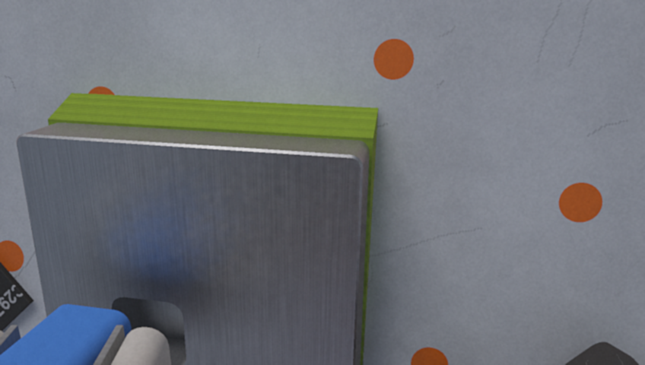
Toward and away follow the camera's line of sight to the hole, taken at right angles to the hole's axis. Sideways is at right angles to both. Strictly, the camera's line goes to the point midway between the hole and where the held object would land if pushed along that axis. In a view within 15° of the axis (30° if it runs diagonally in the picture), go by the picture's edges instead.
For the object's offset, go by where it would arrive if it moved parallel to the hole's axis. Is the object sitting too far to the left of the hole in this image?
Yes

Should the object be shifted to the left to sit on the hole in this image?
No
